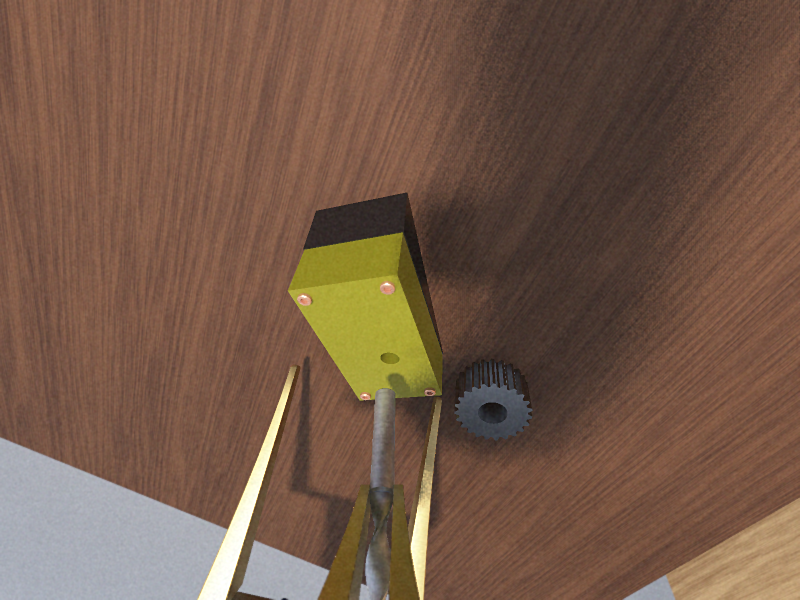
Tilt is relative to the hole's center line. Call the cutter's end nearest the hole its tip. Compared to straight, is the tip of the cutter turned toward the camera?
No
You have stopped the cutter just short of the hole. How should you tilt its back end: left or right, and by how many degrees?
Left, 5°
